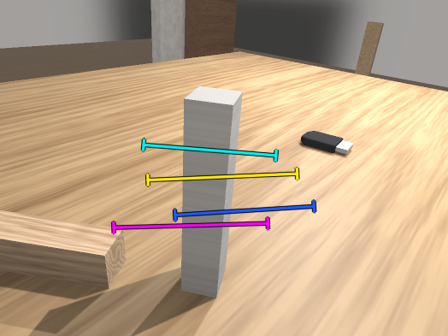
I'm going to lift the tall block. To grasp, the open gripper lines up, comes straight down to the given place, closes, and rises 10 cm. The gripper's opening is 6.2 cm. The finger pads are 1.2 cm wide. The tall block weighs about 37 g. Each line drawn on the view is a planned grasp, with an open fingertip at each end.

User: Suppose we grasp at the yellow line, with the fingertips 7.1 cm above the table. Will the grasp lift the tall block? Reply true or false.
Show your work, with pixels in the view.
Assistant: Open fingertips: (147, 180) and (297, 173)
Way in: clear.
The fingers overlap it by 2.9 cm from their tips.
They only catch its edge, so the first finger pushes it aside.
Answer: false
